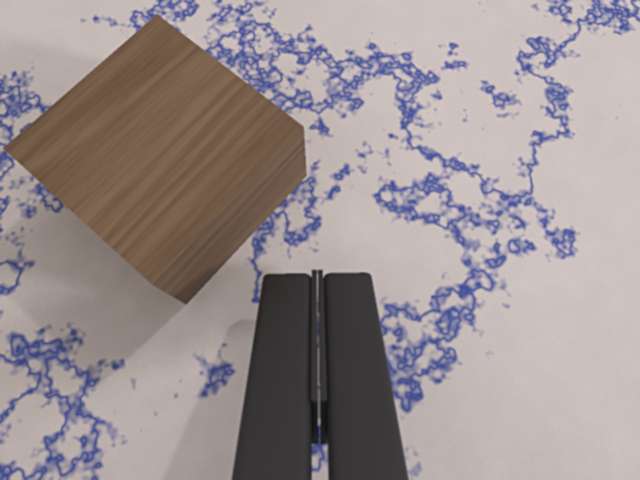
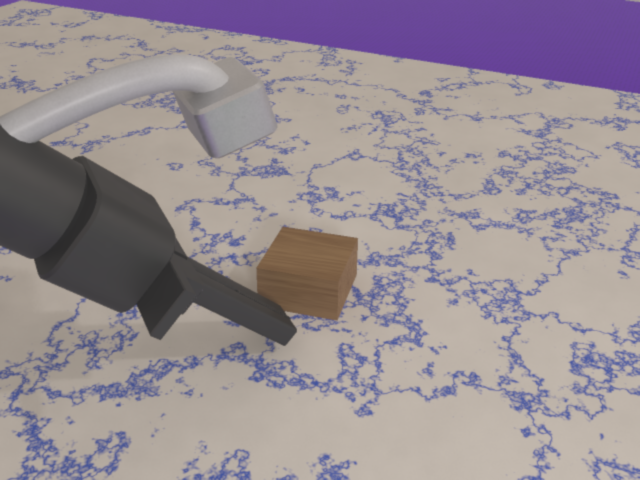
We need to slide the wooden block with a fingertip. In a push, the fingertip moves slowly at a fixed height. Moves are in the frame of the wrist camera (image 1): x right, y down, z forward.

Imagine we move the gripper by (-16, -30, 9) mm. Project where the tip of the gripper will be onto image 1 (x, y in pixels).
(253, 165)

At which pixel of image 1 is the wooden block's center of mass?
(172, 163)

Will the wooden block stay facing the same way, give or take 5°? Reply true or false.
false
